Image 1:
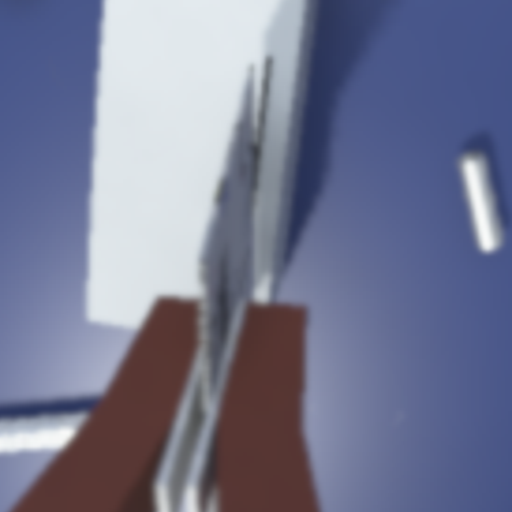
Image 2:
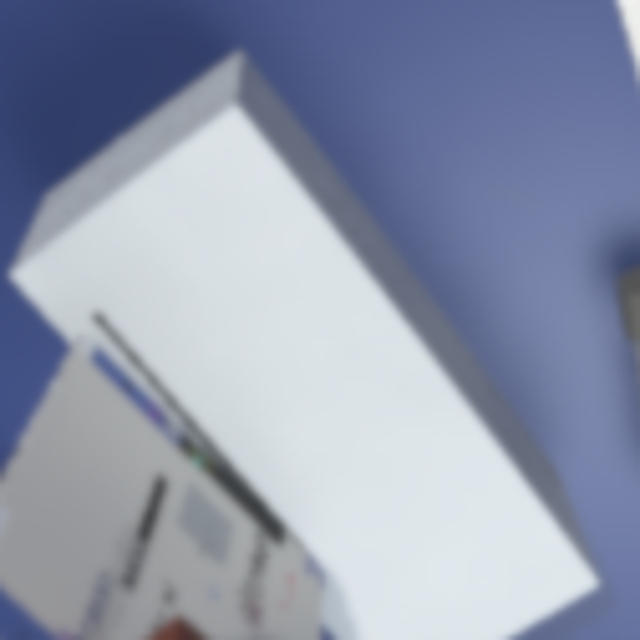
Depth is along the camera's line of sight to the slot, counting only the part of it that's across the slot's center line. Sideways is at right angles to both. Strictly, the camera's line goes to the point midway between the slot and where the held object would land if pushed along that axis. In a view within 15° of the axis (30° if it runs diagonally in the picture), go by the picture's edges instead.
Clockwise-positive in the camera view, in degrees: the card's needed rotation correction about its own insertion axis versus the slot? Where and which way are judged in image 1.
5°

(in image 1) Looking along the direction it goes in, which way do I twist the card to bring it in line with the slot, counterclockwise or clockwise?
Twist it 5° clockwise.

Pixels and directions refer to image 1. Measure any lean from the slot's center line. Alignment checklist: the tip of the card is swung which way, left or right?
left

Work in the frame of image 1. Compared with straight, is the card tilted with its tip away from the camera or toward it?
It's tilted with its tip toward the camera.
